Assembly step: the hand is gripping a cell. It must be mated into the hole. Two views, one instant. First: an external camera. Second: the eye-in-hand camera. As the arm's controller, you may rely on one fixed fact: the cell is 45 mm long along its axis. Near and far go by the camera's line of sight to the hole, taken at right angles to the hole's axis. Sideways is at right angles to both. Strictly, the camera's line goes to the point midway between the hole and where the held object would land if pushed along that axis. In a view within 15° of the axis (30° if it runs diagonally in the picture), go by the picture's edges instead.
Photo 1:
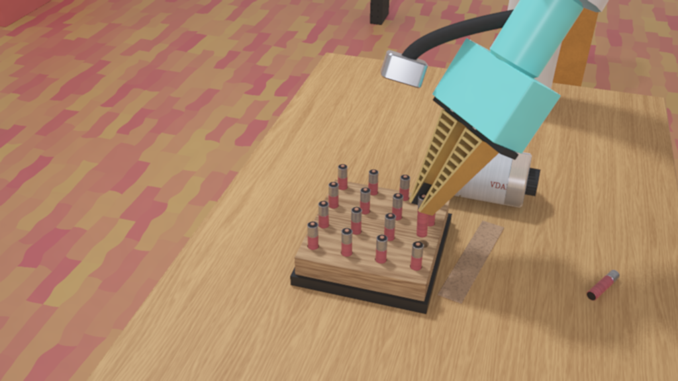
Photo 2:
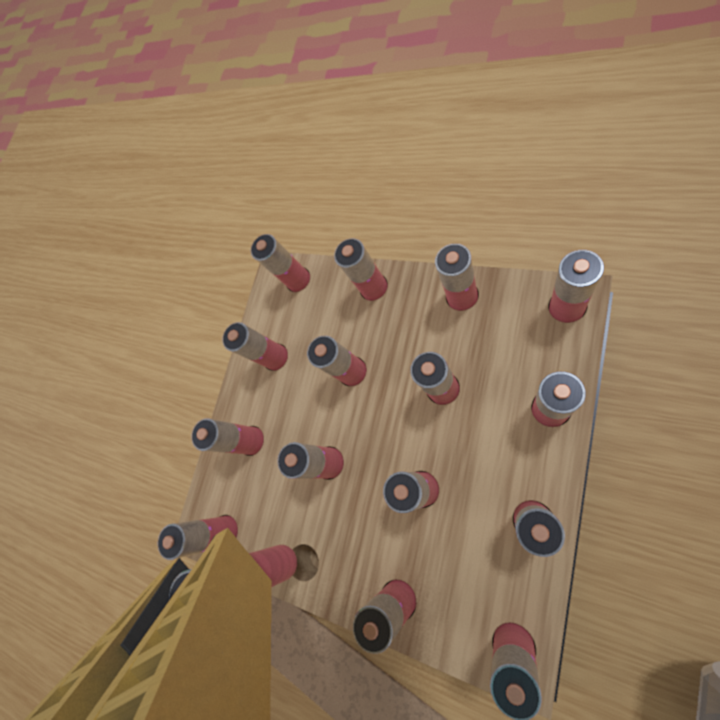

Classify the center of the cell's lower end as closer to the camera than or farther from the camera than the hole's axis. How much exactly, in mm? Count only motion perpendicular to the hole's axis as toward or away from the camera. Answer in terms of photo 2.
0.3 mm farther
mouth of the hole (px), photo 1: (422, 243)
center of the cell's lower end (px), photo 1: (421, 234)
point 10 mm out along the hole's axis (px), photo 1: (423, 236)
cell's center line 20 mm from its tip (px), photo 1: (422, 217)
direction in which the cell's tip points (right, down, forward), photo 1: [0.02, 0.83, 0.56]
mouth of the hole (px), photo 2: (303, 562)
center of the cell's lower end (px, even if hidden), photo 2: (281, 562)
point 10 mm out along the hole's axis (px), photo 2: (289, 568)
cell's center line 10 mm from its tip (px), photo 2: (266, 568)
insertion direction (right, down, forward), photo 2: [0.33, 0.26, 0.91]
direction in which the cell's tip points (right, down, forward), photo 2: [0.28, 0.28, 0.92]
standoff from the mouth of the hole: 12.7 mm
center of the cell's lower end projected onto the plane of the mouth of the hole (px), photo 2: (300, 555)
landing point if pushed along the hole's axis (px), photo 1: (420, 244)
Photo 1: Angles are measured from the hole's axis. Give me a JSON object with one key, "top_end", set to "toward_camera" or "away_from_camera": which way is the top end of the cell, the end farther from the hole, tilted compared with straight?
{"top_end": "away_from_camera"}
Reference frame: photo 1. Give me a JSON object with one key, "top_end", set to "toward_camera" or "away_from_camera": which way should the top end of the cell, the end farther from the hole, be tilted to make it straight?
{"top_end": "toward_camera"}
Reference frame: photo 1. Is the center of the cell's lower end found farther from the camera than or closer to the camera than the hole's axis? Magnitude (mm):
1.5 mm closer
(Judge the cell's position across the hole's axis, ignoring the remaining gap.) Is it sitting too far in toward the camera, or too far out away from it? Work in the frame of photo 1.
Too far in toward the camera
